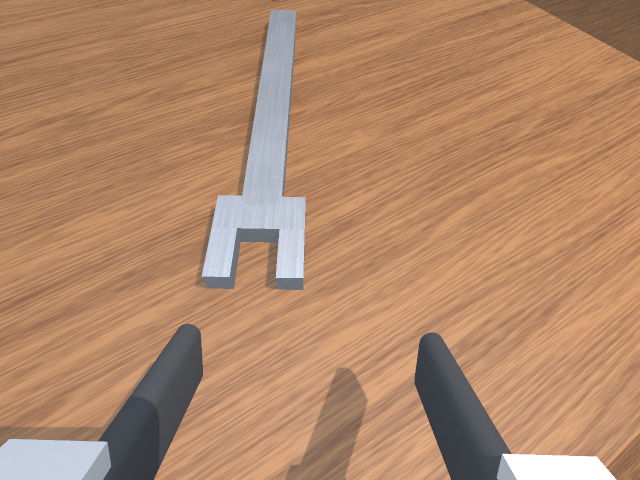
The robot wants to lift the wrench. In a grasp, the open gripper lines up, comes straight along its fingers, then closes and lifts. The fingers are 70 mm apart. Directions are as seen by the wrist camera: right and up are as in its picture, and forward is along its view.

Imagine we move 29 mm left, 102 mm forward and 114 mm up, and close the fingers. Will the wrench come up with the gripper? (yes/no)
no

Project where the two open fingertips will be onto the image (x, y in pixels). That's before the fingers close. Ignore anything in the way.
[208, 112] and [323, 117]

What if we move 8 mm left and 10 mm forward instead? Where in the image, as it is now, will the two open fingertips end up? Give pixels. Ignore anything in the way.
[187, 345] and [385, 352]

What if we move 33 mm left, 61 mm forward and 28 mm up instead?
[174, 257] and [316, 262]

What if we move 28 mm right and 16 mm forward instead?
[292, 340] and [480, 347]

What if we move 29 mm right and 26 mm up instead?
[292, 272] and [505, 280]
